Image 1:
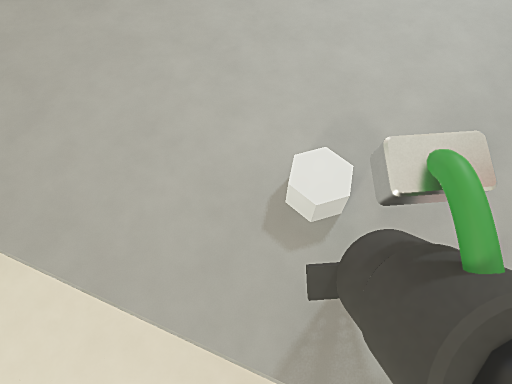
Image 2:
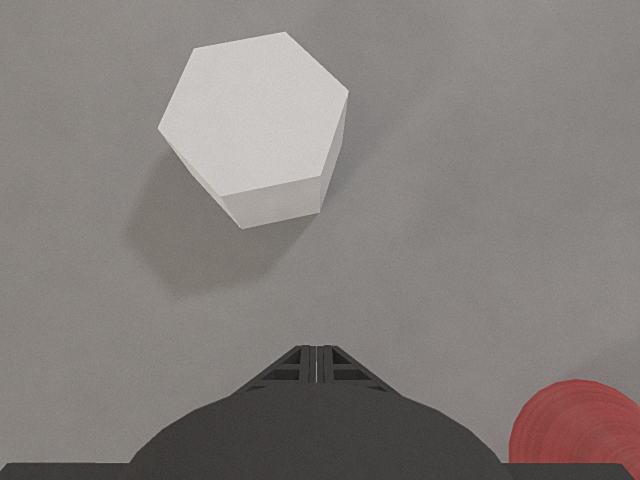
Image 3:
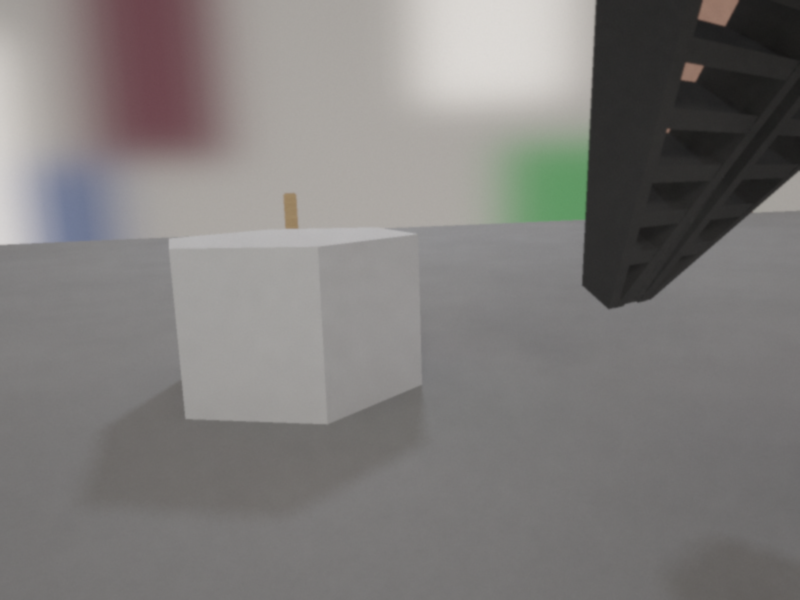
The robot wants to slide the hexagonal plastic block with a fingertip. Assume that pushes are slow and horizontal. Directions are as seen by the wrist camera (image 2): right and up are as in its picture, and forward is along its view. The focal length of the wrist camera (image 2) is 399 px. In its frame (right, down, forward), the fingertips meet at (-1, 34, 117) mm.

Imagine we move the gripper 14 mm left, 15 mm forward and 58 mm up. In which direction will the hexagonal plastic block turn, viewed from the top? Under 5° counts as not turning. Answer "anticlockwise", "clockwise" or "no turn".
no turn

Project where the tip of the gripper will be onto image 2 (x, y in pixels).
(273, 165)

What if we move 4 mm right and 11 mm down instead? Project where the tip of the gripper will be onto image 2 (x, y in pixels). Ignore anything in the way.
(329, 392)
